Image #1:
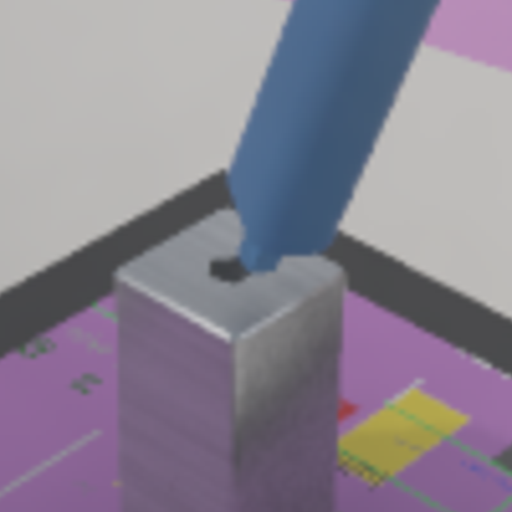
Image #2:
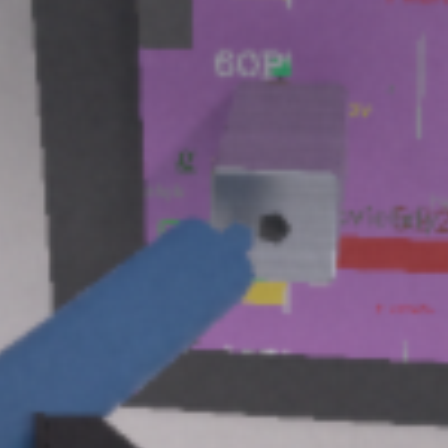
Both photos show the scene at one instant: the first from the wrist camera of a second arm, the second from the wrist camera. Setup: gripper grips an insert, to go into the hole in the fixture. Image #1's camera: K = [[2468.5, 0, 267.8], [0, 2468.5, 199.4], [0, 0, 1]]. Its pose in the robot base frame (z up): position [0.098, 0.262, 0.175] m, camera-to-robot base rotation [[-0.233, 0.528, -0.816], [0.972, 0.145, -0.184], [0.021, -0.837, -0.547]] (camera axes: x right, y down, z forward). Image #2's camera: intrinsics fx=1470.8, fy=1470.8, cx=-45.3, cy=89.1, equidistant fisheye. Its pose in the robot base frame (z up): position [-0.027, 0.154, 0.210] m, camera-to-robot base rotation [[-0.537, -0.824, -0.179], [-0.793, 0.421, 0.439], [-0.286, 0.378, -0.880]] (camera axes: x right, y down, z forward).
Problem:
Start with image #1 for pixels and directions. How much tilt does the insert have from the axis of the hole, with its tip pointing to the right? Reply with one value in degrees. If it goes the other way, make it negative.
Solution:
-14

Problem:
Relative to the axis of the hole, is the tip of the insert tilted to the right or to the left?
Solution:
Left

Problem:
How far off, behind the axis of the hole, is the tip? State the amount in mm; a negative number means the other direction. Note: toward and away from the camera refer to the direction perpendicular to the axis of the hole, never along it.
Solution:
-2.9

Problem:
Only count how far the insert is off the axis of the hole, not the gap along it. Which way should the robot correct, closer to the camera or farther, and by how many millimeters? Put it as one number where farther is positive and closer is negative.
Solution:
+2.9 mm

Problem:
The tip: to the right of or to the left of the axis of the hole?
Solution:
Right

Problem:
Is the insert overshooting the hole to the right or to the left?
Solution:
right
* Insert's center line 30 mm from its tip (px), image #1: [341, 57]
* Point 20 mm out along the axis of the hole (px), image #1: [233, 99]
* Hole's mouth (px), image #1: [230, 269]

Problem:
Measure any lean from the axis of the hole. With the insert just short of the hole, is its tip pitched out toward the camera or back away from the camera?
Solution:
Back away from the camera

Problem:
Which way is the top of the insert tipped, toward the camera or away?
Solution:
toward
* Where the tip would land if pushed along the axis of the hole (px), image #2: [244, 224]
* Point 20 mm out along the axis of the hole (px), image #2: [257, 303]
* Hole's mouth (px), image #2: [272, 228]
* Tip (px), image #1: [257, 258]
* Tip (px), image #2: [241, 236]
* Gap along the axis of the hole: 3.4 mm
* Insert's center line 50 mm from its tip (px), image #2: [24, 408]
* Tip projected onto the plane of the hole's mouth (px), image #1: [257, 286]
